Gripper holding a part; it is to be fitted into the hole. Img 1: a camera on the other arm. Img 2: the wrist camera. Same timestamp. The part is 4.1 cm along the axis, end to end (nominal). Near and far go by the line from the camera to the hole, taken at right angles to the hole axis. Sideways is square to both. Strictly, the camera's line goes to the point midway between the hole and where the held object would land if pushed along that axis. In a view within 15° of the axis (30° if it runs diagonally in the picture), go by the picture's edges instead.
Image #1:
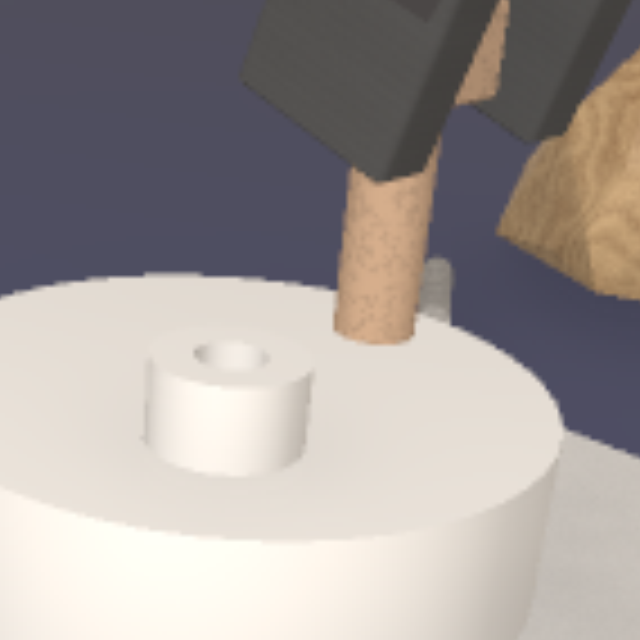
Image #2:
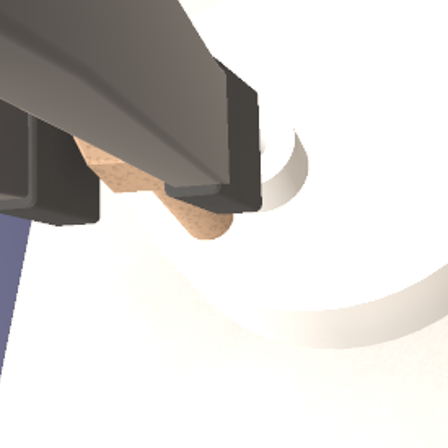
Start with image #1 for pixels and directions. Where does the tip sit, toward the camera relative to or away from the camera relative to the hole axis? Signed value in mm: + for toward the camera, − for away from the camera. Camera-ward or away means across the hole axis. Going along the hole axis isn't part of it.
16.5
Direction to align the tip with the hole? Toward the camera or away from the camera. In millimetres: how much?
away, 16.5 mm
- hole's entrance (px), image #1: [231, 355]
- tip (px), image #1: [373, 330]
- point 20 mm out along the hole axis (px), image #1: [242, 213]
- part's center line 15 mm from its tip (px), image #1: [388, 212]
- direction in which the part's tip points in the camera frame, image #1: [-0.06, 0.89, 0.46]
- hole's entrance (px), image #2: [245, 144]
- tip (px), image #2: [209, 218]
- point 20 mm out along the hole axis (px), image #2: [215, 96]
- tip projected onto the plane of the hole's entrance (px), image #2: [228, 241]
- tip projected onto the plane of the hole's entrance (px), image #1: [362, 416]
